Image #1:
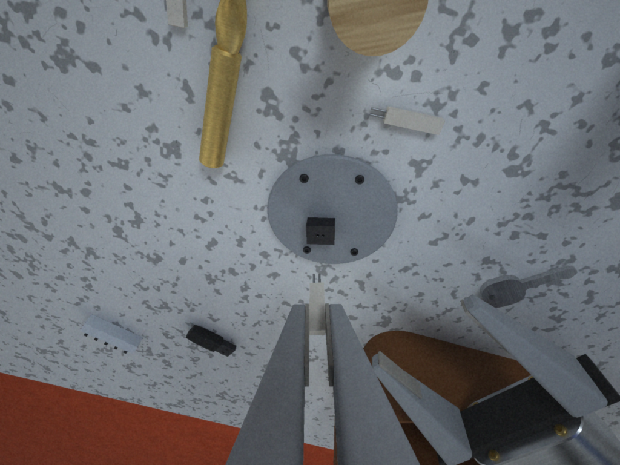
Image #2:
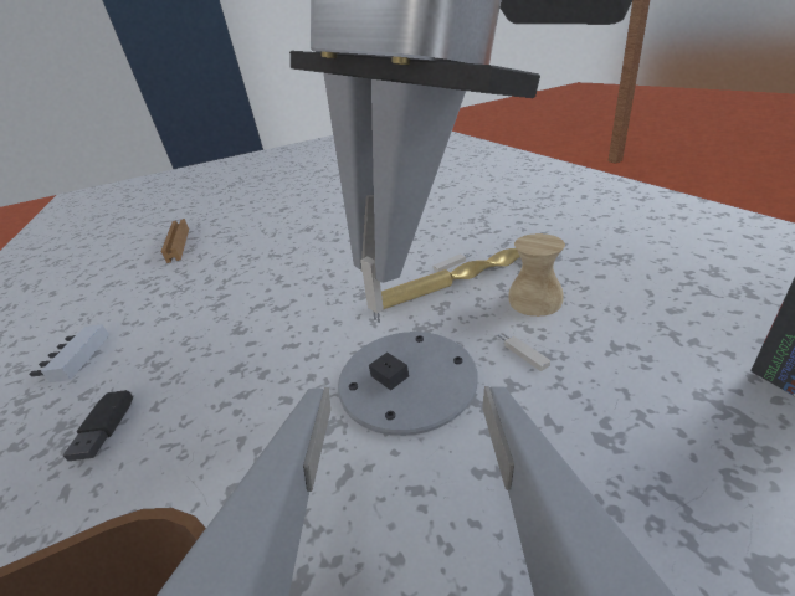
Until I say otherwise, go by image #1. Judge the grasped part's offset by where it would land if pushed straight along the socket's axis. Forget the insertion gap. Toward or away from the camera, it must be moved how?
Toward the camera

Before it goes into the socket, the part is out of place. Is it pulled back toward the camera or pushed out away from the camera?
Pushed out

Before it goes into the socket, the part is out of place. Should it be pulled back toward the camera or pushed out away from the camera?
Pulled back

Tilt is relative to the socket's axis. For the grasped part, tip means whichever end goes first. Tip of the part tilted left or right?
Left

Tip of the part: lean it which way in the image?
Right
